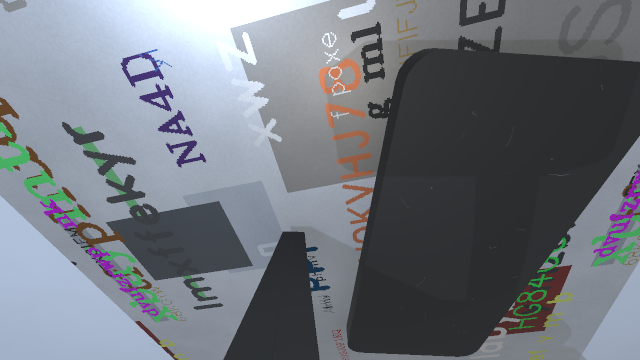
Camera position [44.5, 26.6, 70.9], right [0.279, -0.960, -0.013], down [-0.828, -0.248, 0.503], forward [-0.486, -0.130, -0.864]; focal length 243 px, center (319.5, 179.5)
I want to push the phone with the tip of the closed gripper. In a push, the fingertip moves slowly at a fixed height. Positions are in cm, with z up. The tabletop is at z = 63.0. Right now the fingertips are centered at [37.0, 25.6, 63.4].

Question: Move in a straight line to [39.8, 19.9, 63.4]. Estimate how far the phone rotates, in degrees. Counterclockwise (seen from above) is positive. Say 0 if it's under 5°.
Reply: -14

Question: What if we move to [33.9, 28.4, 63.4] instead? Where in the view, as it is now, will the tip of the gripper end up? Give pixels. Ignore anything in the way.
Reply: [220, 276]

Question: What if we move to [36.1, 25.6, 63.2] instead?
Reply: [291, 252]
